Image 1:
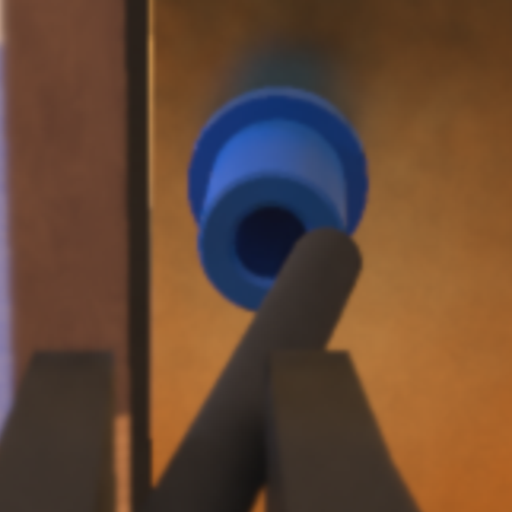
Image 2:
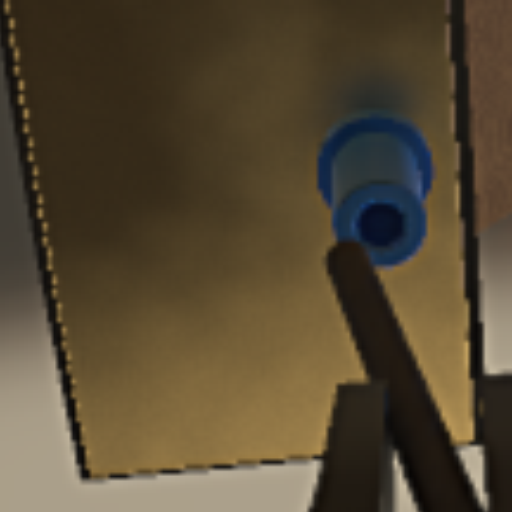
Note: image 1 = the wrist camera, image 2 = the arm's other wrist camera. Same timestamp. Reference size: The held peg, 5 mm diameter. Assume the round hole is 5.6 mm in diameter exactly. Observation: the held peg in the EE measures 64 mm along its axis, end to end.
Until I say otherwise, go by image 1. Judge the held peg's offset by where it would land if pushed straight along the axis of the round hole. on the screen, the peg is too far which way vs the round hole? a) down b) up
b
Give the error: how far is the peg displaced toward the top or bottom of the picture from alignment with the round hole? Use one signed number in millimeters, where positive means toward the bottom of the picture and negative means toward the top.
-1 mm
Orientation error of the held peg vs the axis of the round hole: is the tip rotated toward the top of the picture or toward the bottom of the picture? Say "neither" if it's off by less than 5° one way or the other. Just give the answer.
neither
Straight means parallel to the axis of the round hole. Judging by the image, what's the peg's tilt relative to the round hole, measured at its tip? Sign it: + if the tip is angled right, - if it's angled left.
7.5°
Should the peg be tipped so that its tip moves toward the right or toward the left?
Its tip should move toward the left.
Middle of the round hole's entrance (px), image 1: [271, 244]
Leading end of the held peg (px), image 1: [327, 260]
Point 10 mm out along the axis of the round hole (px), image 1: [267, 279]
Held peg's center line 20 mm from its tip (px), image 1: [285, 341]
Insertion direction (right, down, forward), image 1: [0.06, -0.33, 0.94]
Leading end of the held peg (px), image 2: [346, 259]
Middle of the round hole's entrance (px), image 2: [380, 226]
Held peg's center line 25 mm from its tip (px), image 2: [383, 348]
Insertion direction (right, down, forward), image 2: [-0.09, -0.50, 0.86]
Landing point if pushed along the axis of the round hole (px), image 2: [345, 235]
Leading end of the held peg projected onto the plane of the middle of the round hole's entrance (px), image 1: [327, 234]
